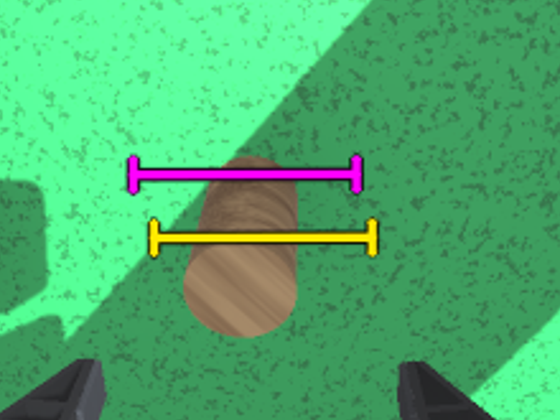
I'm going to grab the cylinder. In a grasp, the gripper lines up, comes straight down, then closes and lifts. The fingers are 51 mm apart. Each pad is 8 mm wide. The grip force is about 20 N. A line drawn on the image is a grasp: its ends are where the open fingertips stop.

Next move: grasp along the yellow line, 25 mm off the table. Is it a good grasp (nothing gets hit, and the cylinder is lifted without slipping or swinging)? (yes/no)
yes
